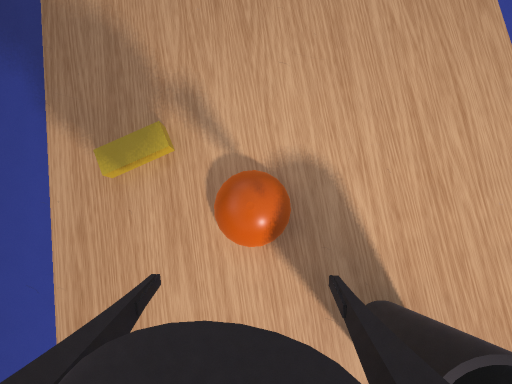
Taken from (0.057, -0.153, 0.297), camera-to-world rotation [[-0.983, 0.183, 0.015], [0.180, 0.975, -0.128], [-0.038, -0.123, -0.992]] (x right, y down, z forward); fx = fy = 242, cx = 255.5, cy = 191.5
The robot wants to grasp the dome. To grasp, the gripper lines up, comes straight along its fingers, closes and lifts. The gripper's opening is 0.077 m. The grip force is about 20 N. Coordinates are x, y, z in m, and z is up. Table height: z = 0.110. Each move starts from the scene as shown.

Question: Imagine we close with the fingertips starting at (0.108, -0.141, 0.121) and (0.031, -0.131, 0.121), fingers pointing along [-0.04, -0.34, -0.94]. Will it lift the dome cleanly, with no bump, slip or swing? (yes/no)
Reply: no

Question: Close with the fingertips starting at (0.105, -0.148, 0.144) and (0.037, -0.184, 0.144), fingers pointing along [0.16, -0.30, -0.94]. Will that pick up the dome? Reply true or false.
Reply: false
